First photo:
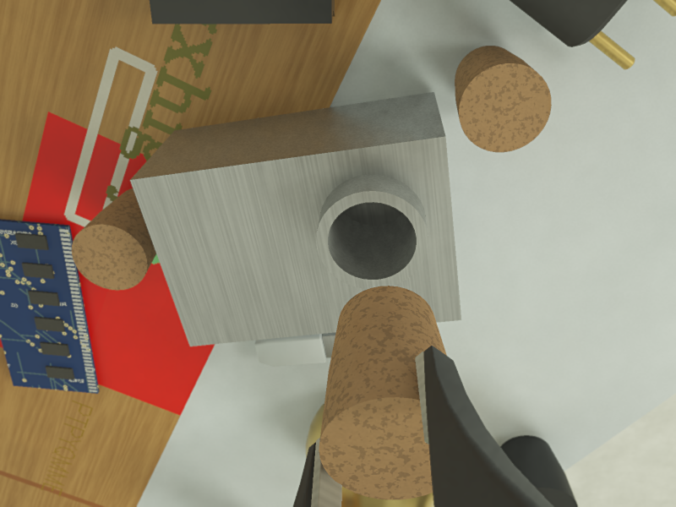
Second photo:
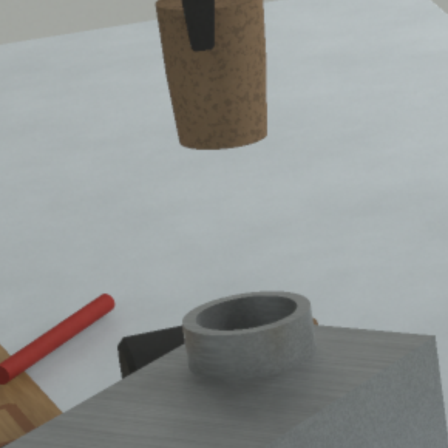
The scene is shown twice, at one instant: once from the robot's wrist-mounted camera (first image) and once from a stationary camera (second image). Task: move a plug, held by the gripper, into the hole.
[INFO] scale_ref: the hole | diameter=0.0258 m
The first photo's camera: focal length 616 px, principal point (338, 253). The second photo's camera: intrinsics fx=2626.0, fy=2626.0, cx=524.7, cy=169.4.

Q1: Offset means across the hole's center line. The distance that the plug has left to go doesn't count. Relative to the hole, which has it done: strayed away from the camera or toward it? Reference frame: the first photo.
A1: toward

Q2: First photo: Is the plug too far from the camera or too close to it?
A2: Too close to the camera, by 3.2 mm.

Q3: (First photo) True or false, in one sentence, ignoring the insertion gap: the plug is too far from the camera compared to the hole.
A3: False, it is not too far from the camera.

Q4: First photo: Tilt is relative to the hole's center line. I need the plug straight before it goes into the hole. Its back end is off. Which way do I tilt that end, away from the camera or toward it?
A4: Toward the camera.

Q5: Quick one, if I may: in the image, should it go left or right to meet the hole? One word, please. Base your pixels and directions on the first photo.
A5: left

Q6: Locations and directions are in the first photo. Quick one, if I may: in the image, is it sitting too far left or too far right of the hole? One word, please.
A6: right

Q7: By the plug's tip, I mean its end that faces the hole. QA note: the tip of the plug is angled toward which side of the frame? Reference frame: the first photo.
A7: Left

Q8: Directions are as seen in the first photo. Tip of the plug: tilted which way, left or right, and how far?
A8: 2° to the left
